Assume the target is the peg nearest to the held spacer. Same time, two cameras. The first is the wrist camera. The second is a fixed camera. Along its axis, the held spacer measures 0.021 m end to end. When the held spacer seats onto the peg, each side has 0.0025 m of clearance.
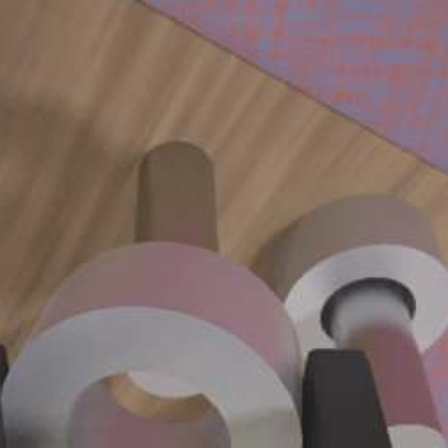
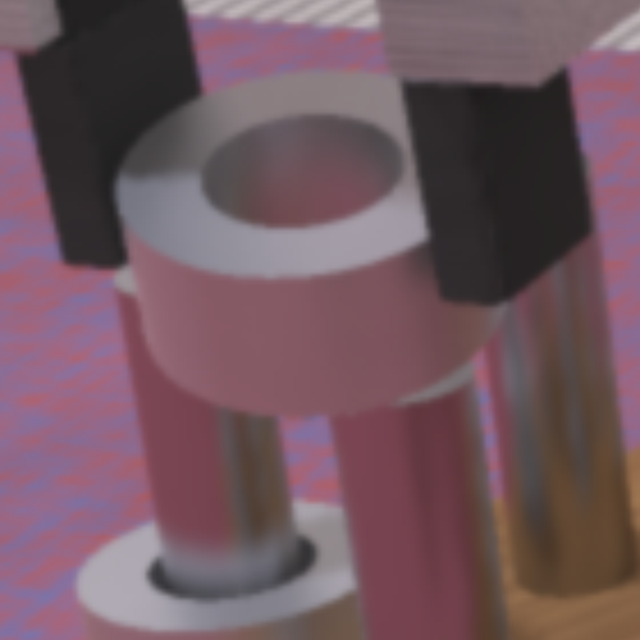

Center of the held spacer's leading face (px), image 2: (327, 309)
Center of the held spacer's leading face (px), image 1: (167, 364)
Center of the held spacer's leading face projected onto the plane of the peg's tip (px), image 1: (168, 302)
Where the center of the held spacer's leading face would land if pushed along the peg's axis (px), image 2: (344, 424)
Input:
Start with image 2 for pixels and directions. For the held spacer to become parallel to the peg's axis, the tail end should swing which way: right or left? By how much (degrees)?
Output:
Right, 1°
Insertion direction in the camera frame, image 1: [0.02, -0.74, 0.67]
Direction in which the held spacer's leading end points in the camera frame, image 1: [0.15, -0.56, 0.82]
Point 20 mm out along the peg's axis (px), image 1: (174, 446)
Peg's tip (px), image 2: (399, 376)
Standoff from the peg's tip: 15.3 mm
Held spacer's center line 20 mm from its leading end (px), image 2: (304, 175)
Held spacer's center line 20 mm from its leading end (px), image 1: (147, 439)
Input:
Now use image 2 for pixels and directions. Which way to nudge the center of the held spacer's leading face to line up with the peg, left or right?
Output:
Right
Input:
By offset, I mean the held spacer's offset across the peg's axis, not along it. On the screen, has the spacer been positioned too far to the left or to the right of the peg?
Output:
It has been positioned too far to the left.
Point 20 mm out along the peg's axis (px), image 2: (378, 229)
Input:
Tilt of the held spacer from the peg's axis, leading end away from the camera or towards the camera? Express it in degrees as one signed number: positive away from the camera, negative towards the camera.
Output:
15
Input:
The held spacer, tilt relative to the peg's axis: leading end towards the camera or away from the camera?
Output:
Away
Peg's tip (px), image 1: (174, 364)
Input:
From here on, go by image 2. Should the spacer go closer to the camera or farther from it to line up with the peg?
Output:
Farther
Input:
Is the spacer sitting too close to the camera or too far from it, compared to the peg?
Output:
Too close
